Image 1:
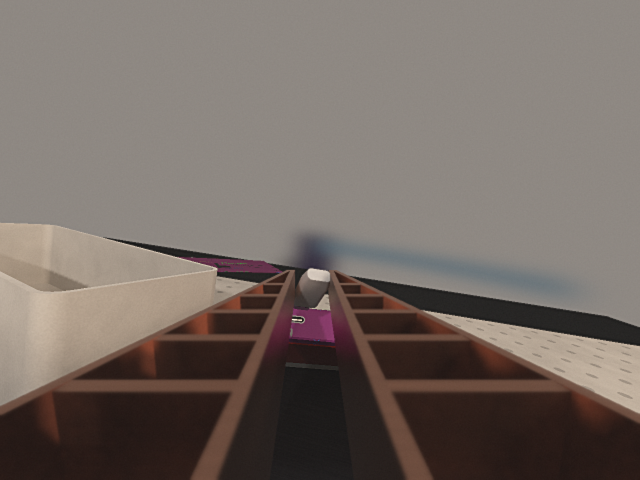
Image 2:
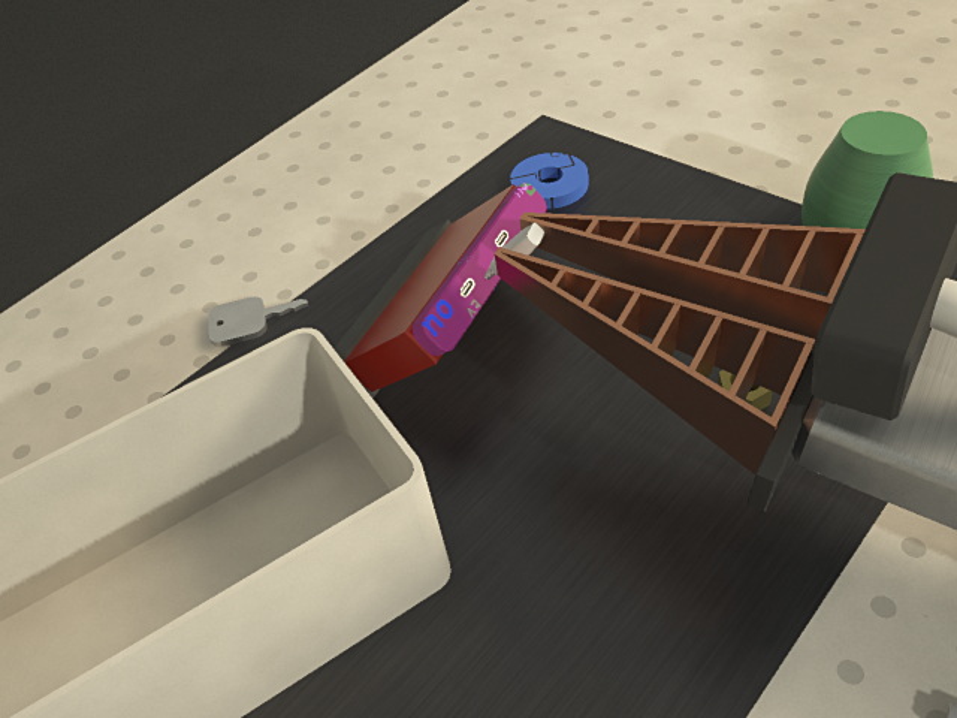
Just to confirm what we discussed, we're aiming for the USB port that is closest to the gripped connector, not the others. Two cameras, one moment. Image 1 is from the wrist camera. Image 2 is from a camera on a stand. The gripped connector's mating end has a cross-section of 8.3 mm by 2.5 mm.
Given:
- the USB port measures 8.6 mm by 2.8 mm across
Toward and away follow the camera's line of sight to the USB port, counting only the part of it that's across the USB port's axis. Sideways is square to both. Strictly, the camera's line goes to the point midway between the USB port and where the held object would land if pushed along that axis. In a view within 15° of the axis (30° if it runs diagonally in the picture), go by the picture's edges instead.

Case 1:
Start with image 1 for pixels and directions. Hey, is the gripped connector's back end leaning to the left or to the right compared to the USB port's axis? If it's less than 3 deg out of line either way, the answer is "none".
Right

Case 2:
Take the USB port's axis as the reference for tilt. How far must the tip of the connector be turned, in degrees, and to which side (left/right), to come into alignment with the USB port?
5 degrees, right

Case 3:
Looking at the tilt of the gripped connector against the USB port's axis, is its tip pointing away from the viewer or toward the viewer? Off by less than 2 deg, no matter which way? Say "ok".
Toward

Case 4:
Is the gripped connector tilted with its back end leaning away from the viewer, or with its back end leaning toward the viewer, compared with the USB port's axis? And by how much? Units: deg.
Away, 8 deg
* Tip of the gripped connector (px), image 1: (300, 307)
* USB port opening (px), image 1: (296, 319)
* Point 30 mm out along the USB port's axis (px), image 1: (303, 297)
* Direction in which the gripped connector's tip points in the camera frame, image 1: [-0.29, 0.65, 0.70]
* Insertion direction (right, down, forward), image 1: [-0.16, 0.58, 0.80]
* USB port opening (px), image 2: (467, 287)
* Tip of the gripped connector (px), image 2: (489, 273)
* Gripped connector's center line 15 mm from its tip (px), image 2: (512, 253)
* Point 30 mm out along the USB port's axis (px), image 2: (514, 263)
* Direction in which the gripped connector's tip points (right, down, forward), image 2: [-0.57, 0.41, 0.71]
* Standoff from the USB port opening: 15.1 mm
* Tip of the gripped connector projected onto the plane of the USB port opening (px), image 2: (466, 285)
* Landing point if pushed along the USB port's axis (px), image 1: (297, 317)
